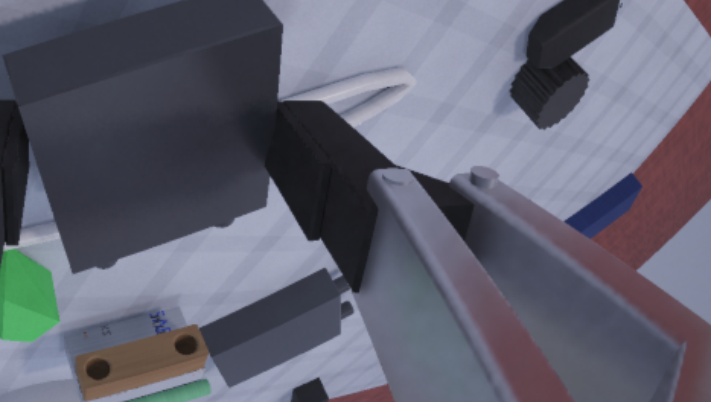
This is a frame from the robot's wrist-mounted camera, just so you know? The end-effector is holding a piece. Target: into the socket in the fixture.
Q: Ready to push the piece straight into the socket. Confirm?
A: Not yet. Tilt the piece's back end 8° right and 4° away from the camera, pivoting on its leading end. Then slide it straight in.
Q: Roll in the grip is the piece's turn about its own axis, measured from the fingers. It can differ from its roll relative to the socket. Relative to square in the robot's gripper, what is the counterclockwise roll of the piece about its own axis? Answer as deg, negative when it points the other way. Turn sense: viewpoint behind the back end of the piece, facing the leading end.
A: 16
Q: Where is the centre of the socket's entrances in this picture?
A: x=142, y=356
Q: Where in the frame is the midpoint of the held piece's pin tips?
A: x=163, y=238
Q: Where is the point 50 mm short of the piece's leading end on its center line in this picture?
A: x=146, y=77
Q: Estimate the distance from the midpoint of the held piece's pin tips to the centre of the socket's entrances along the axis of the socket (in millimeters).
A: 62.1 mm
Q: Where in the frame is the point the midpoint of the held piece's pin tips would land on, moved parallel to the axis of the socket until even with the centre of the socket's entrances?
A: x=142, y=356
